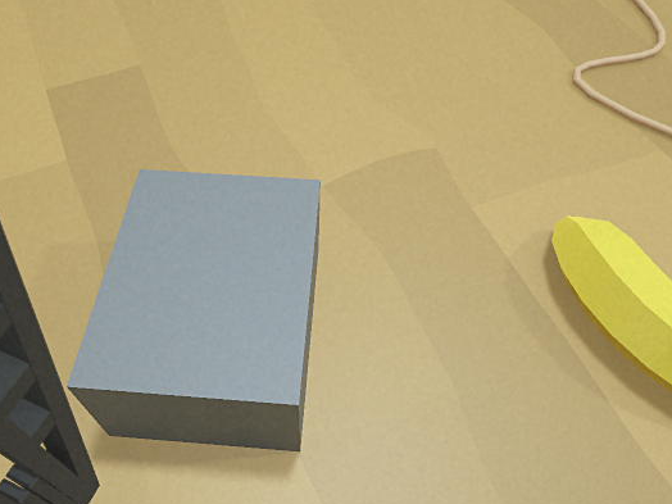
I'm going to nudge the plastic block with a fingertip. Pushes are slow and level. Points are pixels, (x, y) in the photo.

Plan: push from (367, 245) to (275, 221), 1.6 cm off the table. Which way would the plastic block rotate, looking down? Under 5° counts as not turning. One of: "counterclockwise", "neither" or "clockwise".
counterclockwise
